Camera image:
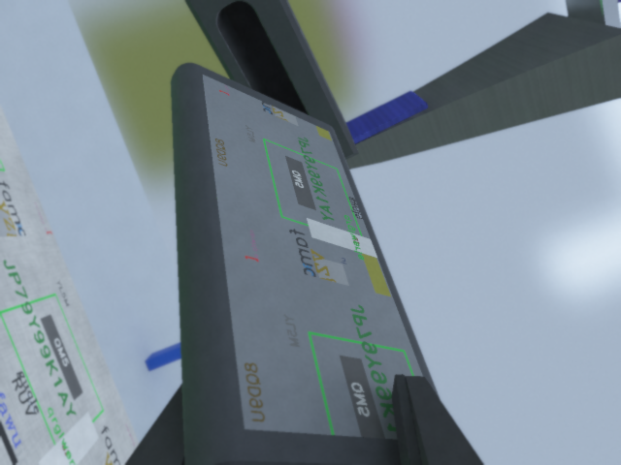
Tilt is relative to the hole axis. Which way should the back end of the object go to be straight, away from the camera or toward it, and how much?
Toward the camera, 15.6 degrees.
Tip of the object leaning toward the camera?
Yes
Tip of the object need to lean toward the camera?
No
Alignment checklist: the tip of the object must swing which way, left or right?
right
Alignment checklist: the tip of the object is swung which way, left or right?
left
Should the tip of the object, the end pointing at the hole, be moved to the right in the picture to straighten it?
Yes
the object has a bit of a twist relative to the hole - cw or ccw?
ccw
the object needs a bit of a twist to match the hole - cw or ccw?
cw
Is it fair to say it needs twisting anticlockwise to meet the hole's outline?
No
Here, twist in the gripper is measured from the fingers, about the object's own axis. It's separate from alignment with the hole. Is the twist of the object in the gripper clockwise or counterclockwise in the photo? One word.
clockwise
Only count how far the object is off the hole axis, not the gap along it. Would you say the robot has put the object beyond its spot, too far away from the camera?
Yes
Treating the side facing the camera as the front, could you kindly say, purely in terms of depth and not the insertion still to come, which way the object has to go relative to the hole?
Toward the front
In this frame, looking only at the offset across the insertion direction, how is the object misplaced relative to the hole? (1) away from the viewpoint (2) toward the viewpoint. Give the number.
1
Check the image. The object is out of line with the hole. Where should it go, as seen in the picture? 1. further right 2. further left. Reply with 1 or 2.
1
